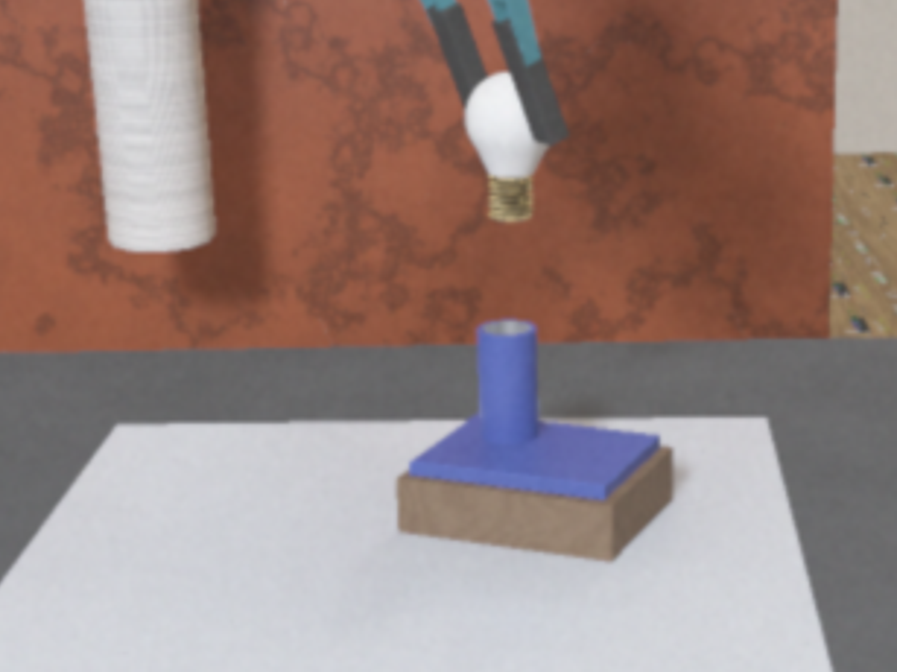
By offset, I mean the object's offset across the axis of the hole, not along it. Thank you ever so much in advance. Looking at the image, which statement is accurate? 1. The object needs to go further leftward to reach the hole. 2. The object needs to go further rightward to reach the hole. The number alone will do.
1
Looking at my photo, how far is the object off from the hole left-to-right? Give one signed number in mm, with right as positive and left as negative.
+2 mm
